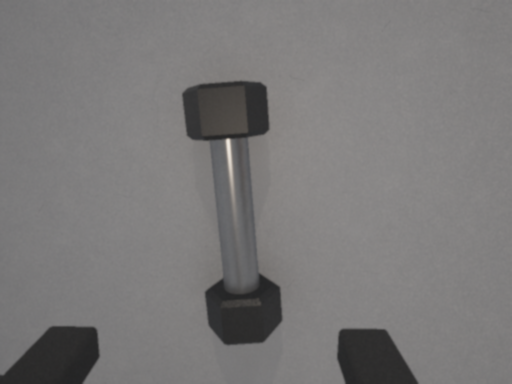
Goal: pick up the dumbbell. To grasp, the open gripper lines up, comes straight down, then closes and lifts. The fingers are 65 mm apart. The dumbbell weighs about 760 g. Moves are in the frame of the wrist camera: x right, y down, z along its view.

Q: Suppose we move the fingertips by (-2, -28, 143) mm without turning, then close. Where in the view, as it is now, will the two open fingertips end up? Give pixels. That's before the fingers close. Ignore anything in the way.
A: (188, 212) and (286, 213)

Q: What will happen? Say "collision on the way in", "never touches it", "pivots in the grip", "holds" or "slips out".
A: holds

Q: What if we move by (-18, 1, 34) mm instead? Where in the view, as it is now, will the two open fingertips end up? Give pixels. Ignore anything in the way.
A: (89, 306) and (267, 307)

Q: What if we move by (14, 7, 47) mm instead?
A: (183, 312) and (345, 313)
